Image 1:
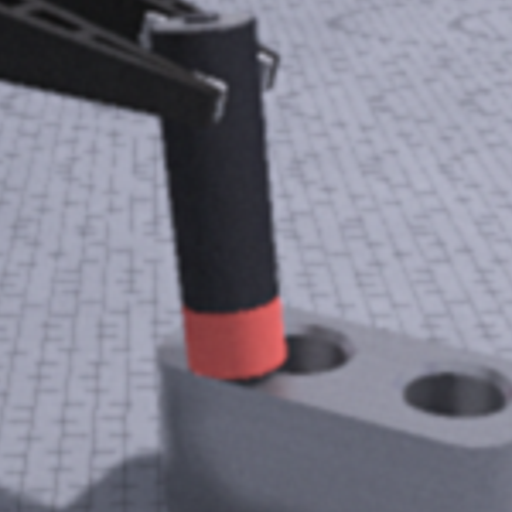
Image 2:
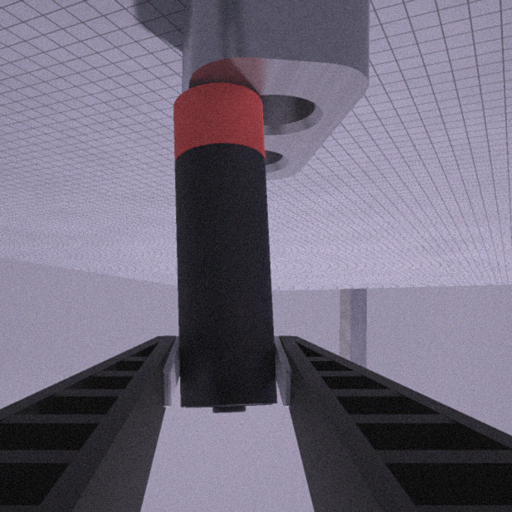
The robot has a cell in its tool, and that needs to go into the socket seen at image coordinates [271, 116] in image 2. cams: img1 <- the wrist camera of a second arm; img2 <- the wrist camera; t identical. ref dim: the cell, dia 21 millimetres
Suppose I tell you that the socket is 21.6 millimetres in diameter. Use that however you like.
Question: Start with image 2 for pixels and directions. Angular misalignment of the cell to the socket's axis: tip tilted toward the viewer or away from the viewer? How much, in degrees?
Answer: 7° away

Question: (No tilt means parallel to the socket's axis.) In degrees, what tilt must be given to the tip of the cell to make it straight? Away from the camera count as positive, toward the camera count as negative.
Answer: -7°

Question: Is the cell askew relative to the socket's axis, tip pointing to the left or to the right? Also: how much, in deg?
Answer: 3° left

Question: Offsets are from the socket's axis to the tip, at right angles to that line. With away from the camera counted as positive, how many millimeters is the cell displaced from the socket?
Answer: -9.3 mm
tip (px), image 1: [236, 360]
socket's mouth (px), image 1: [298, 348]
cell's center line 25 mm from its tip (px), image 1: [225, 248]
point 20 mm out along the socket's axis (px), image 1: [299, 264]
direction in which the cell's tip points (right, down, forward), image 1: [0.08, 0.90, 0.43]
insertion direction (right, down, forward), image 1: [-0.01, 0.86, 0.51]
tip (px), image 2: [217, 106]
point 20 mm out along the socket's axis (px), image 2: [270, 195]
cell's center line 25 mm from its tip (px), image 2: [221, 208]
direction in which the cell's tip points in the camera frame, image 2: [-0.04, -0.99, 0.15]
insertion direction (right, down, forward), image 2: [0.02, -1.00, 0.03]
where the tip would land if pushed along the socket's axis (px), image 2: [217, 100]
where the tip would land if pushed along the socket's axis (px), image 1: [236, 366]

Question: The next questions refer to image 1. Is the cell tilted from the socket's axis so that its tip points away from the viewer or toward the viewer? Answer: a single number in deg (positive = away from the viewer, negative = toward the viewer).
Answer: -5

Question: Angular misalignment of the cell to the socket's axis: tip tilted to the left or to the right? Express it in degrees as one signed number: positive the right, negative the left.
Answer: +5

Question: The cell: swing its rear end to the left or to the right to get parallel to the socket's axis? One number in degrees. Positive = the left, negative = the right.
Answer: -5
